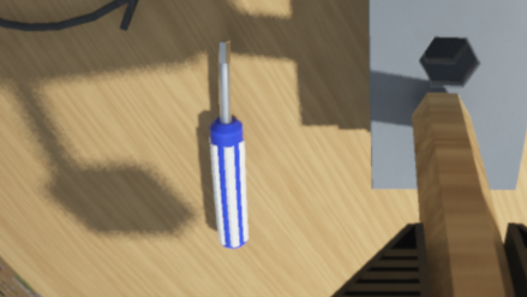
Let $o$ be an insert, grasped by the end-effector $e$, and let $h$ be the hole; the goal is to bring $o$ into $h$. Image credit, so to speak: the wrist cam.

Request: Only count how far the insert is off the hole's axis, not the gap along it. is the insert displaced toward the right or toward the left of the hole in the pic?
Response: toward the left
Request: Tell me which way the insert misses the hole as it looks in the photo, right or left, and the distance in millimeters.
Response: Left, 6.9 millimeters
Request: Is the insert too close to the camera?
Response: No.
